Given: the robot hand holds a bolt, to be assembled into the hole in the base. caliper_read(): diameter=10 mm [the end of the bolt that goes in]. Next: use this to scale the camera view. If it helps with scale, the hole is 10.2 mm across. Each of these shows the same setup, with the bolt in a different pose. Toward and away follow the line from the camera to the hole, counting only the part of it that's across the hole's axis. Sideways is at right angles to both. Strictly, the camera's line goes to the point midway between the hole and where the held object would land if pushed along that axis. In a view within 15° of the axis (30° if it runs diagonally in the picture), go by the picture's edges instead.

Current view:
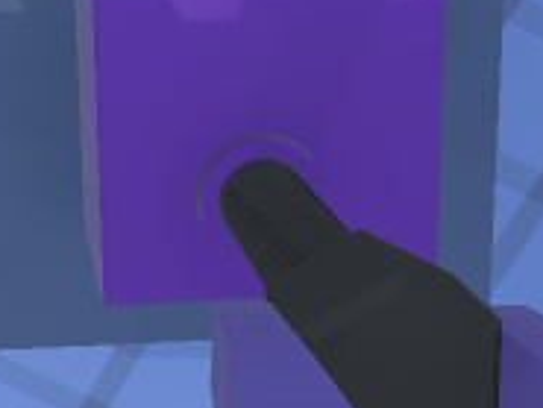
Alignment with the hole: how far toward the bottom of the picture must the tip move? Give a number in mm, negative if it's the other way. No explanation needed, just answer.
0.0
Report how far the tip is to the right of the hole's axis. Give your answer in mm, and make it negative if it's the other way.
0.0
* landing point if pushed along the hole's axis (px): (263, 200)

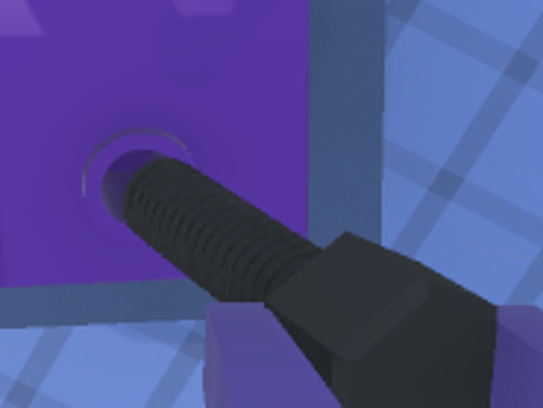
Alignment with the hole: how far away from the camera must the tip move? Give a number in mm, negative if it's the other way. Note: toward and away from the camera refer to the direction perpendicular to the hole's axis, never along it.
2.7
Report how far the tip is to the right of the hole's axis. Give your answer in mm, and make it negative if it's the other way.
1.4
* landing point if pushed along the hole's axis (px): (144, 165)

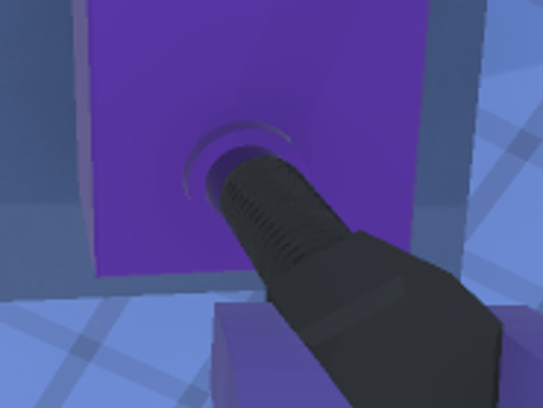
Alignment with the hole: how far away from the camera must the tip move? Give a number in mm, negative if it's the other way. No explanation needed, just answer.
1.4
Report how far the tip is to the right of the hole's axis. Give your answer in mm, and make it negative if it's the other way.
0.9
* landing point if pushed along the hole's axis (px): (249, 172)

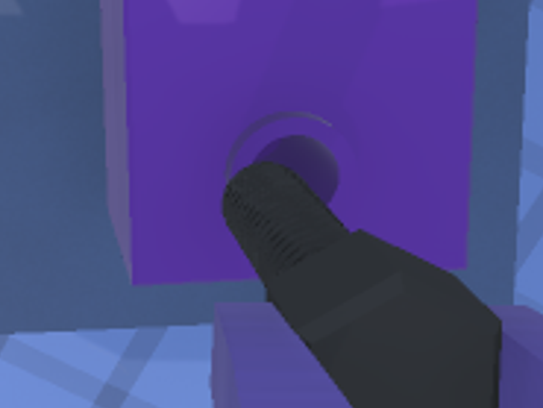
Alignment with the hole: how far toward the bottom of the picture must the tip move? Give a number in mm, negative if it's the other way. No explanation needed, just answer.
-2.7
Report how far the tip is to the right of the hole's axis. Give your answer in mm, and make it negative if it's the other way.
-3.3
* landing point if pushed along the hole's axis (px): (263, 200)

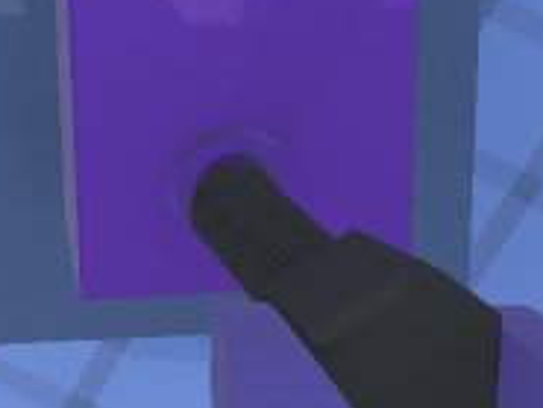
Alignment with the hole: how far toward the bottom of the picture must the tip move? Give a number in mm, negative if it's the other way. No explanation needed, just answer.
-0.8
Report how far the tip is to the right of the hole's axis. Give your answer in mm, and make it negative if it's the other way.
-1.2
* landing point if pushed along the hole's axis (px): (226, 201)

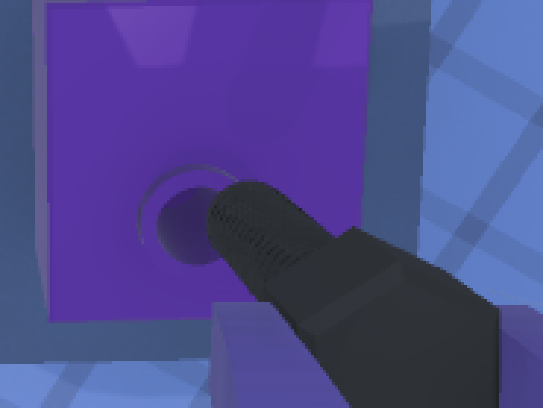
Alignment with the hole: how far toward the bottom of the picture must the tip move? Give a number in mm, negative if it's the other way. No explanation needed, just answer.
3.8
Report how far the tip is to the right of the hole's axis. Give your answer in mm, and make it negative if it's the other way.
3.6
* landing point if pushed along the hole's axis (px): (229, 197)
